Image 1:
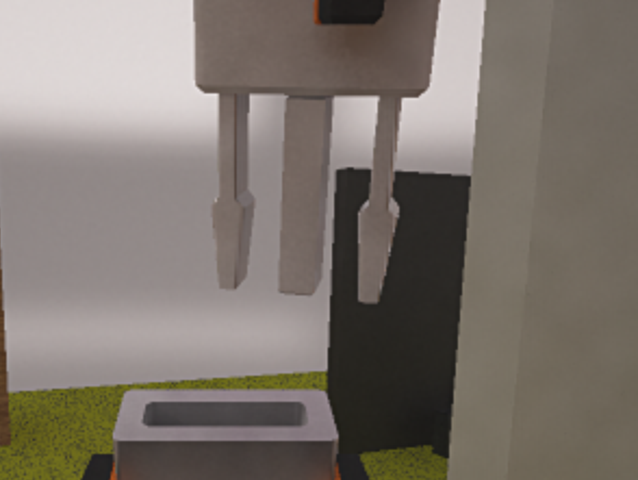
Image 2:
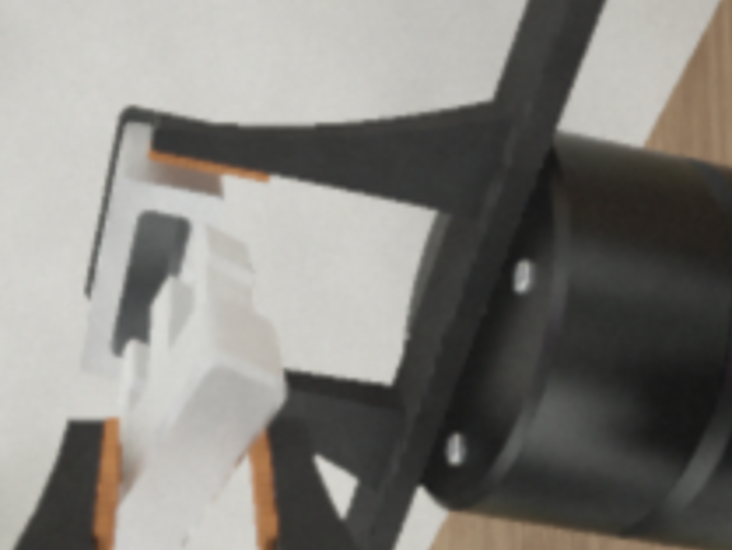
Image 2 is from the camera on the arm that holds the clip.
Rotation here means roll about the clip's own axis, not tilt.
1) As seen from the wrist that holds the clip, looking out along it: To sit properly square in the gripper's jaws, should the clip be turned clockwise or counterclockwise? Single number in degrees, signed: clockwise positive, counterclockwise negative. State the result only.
-28
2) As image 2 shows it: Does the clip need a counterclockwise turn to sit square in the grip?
Yes
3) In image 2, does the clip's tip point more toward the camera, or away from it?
Away
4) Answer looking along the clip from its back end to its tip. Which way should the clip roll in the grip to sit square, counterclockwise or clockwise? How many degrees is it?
Counterclockwise, 28 degrees
